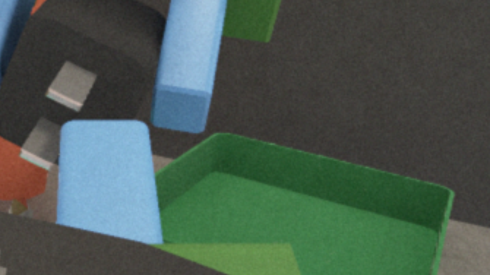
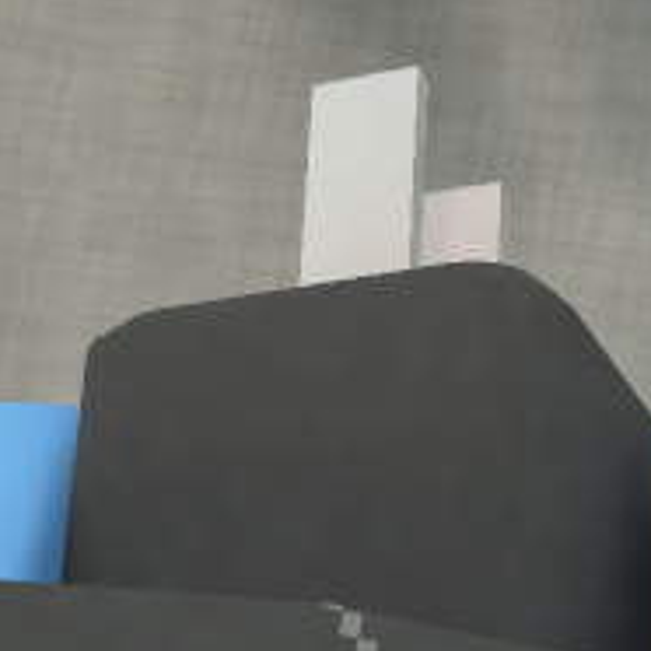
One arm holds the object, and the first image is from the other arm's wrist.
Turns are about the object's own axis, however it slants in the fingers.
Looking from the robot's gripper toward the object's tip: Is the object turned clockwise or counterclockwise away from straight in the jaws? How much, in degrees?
counterclockwise, 17.9 degrees

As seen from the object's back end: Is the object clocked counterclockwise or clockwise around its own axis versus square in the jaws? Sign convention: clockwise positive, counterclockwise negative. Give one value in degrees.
-17.9
